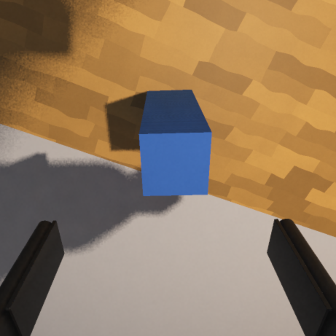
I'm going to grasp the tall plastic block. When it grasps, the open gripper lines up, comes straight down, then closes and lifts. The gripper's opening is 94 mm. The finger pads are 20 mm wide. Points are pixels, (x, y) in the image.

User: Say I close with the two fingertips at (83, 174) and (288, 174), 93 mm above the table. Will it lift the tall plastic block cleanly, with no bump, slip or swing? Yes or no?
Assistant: No
